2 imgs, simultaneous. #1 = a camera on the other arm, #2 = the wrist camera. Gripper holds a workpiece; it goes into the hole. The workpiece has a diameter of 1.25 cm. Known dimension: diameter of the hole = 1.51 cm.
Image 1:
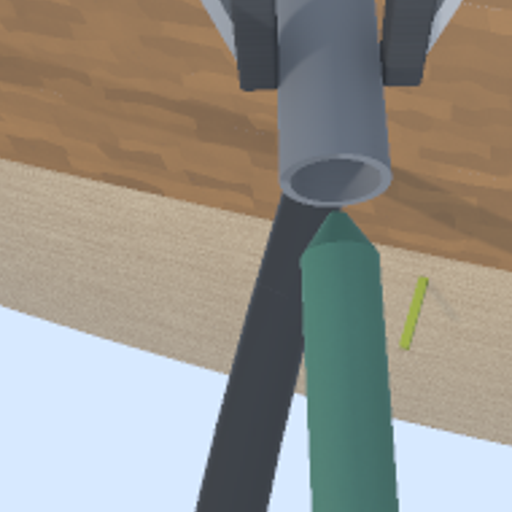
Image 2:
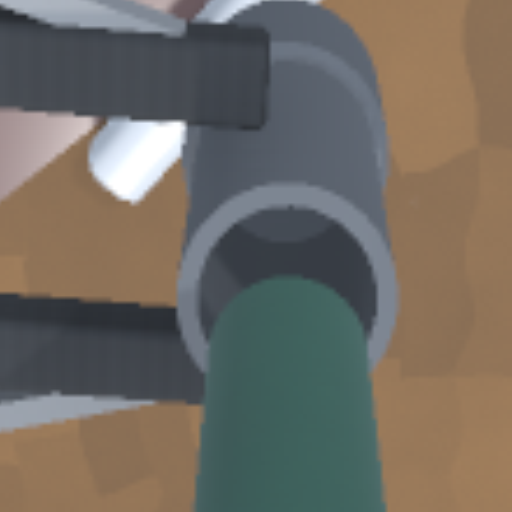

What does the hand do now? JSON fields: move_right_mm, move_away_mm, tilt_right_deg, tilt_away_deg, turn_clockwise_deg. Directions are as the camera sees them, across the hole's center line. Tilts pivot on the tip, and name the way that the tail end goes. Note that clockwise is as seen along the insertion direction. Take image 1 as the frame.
{"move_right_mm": 0.0, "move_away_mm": 0.0, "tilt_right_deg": 0, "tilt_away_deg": 0, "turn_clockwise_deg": 0}
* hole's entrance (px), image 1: [335, 181]
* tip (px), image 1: [337, 215]
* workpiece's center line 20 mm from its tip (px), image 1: [344, 332]
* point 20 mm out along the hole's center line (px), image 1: [342, 295]
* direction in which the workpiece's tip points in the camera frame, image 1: [-0.05, -0.87, 0.49]
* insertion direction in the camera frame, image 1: [-0.05, -0.87, 0.49]
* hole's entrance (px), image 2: [287, 302]
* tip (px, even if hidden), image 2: [287, 327]
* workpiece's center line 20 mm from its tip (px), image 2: [288, 422]
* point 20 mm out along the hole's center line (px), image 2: [288, 391]
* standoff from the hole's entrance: 6.1 mm
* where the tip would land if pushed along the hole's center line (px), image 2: [287, 302]
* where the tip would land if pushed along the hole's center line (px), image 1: [335, 181]
